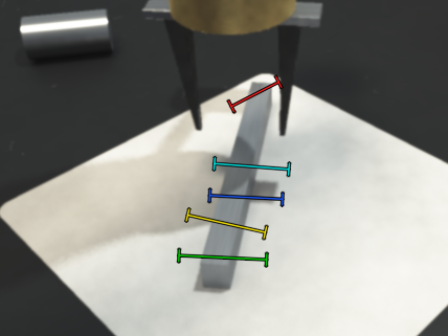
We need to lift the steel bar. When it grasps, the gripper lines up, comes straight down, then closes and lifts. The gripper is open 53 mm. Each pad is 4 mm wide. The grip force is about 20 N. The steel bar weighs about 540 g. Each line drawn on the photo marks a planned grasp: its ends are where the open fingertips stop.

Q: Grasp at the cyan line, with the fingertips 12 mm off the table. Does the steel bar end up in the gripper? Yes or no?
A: Yes
